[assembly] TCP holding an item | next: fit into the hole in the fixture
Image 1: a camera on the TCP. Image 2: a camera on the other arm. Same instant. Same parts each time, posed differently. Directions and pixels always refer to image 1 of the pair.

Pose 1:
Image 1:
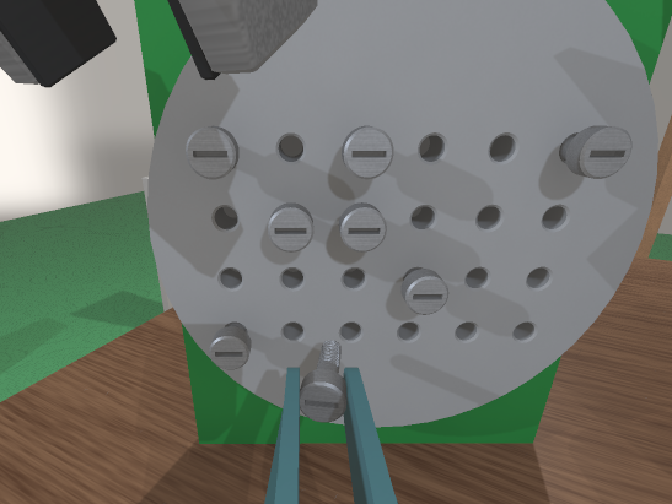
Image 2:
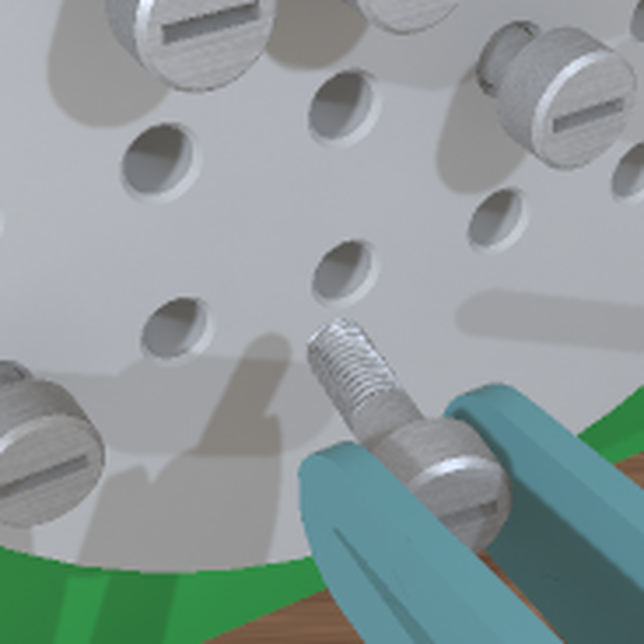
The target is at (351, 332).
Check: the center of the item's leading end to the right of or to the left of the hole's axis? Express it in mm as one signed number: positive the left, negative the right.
8.7
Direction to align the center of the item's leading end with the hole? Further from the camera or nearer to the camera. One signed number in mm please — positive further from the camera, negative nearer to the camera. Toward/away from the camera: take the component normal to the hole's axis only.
1.9
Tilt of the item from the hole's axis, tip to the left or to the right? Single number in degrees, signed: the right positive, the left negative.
8

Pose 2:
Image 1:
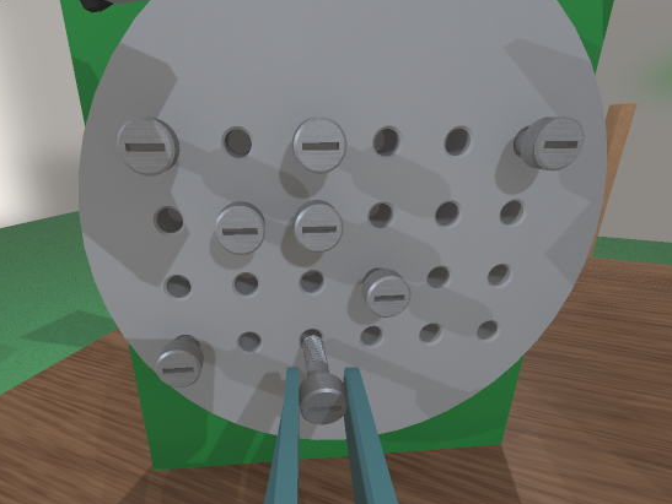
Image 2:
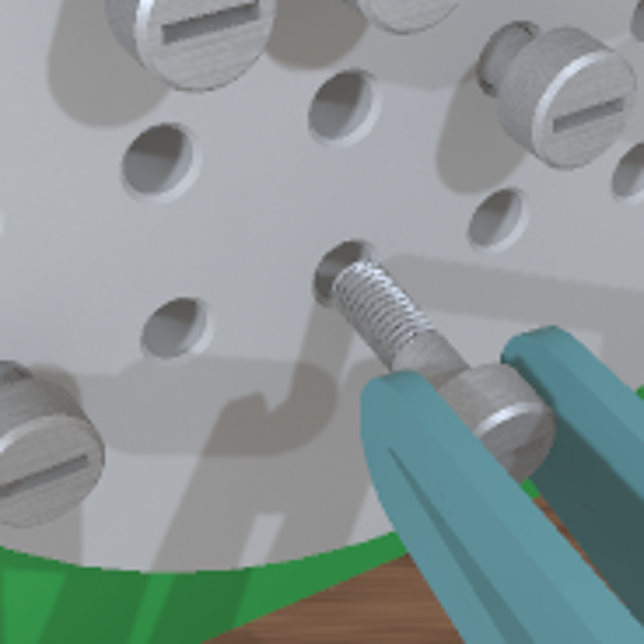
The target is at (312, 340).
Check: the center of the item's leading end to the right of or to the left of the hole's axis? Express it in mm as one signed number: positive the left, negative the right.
0.0
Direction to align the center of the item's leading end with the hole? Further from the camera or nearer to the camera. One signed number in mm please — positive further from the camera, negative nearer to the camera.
0.2
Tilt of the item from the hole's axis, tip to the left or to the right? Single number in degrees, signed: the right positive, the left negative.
2

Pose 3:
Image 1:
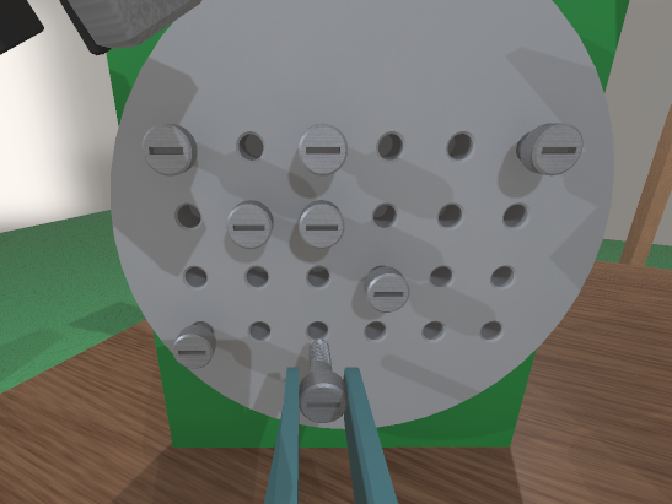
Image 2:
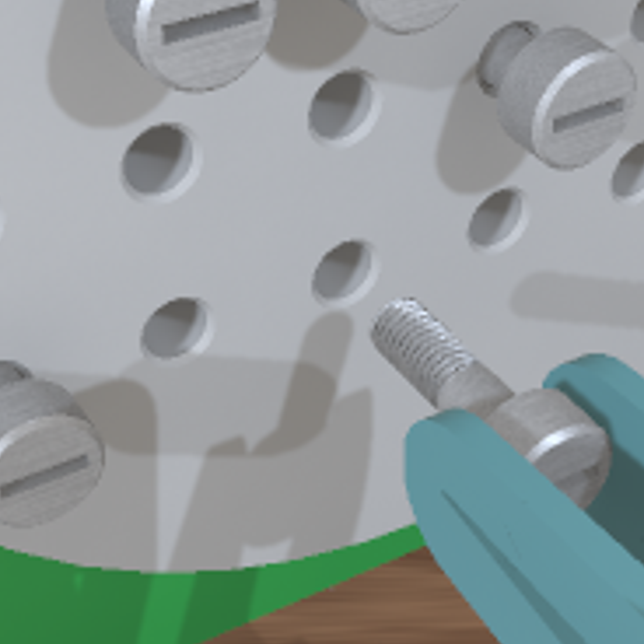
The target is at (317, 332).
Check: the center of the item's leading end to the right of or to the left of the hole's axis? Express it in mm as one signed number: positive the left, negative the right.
0.0
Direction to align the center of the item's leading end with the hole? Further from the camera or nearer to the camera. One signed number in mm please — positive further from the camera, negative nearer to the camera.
0.0
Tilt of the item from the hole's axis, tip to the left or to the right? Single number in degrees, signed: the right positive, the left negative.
0

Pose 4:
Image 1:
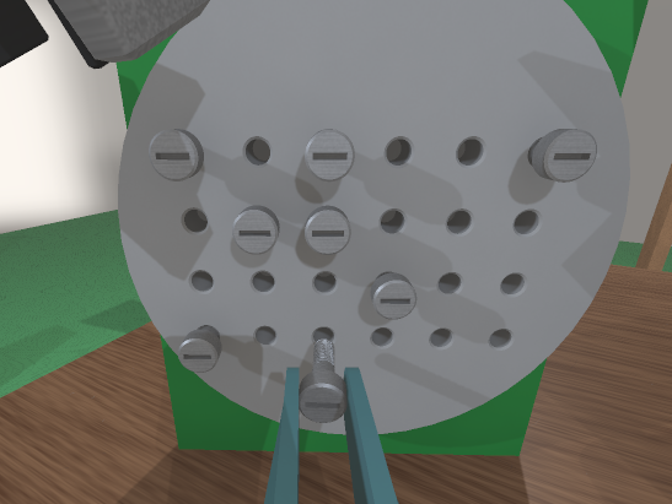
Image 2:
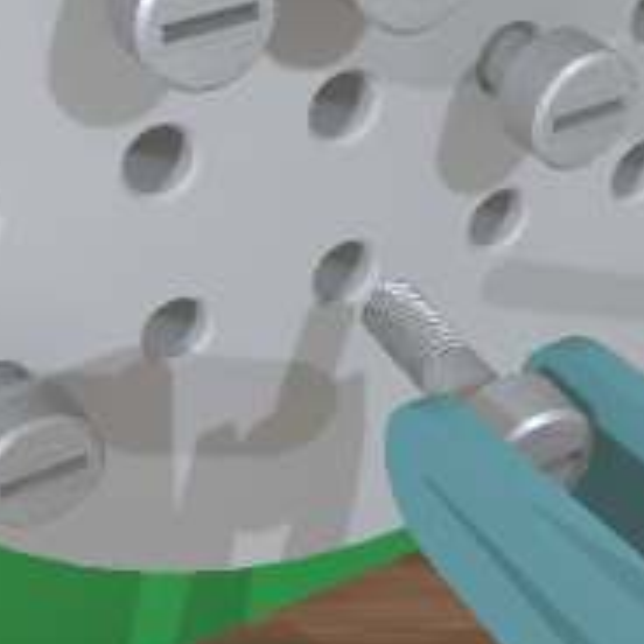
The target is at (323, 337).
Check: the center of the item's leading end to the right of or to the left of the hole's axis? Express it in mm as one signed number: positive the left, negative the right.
0.0
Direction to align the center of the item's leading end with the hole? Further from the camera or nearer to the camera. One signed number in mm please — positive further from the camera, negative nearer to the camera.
1.6
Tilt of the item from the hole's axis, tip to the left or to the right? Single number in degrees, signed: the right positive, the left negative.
2

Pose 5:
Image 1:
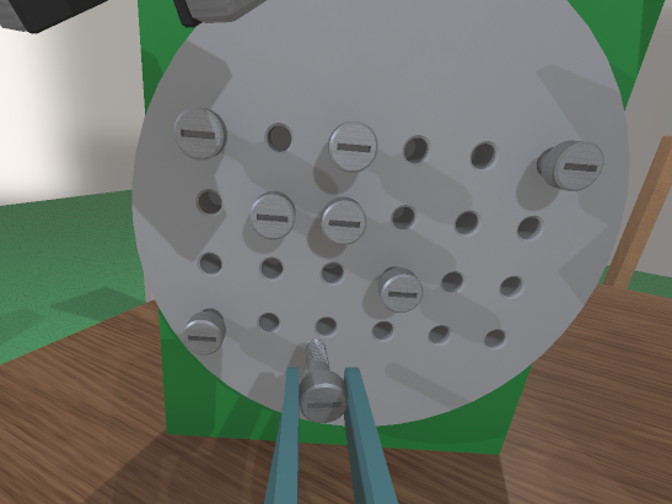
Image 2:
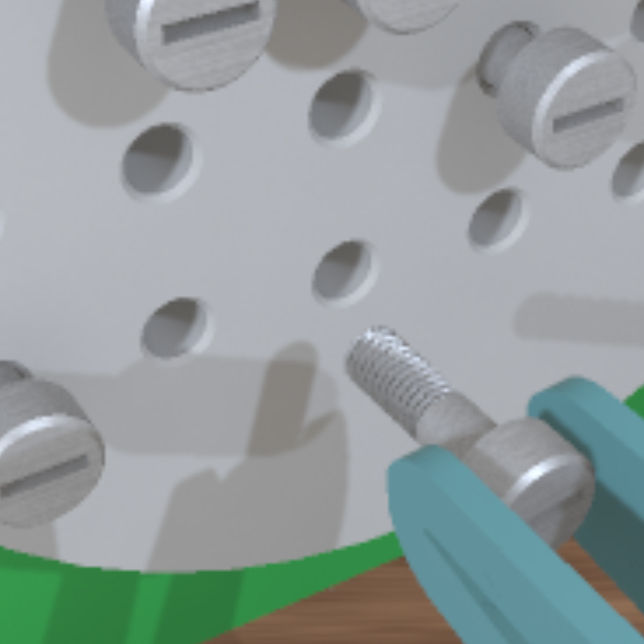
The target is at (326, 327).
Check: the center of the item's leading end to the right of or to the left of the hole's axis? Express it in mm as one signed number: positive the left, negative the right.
5.1
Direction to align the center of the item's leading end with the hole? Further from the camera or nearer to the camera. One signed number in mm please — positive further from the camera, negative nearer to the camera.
-0.4
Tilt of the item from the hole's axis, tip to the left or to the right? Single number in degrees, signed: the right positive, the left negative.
-3

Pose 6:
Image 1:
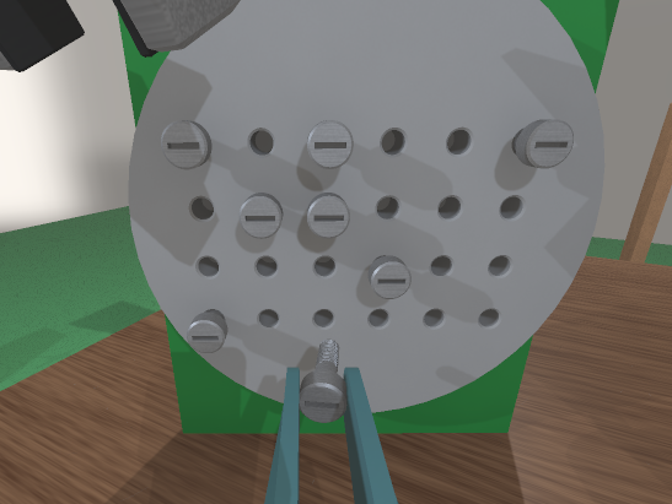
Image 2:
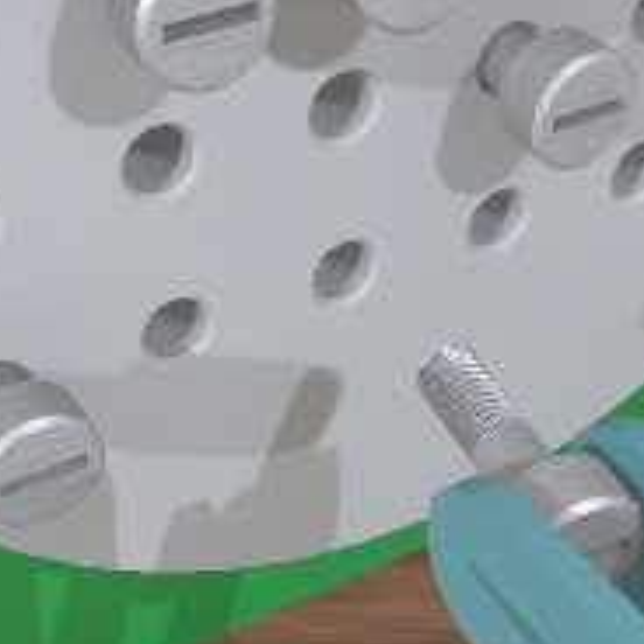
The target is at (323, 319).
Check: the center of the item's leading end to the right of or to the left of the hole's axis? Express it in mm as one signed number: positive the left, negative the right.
-0.9
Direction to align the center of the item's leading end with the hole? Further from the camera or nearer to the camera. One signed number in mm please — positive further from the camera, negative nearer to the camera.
-1.2
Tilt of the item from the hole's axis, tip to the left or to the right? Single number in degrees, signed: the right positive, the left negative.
7
